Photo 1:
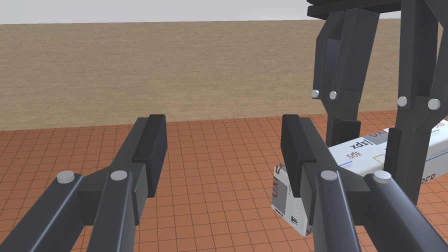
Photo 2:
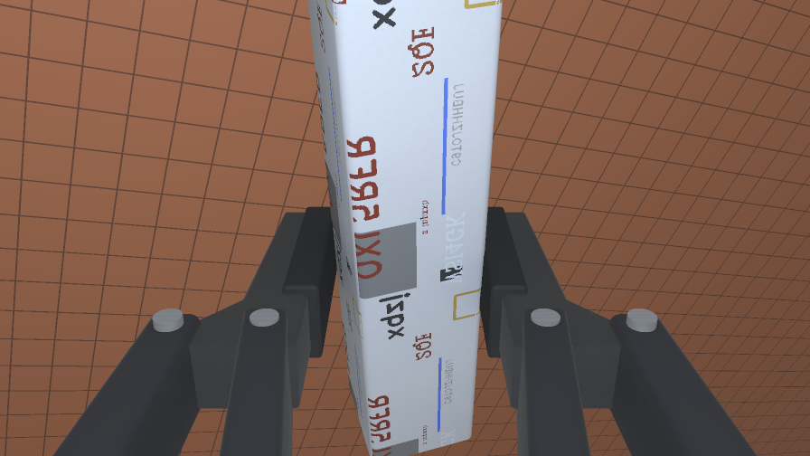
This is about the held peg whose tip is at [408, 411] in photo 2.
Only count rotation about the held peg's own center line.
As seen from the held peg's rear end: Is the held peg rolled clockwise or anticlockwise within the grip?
Anticlockwise
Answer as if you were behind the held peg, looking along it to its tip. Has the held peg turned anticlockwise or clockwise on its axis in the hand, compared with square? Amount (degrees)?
16.6 degrees anticlockwise
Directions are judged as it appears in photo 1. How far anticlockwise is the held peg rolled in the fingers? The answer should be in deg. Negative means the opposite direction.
-16.6
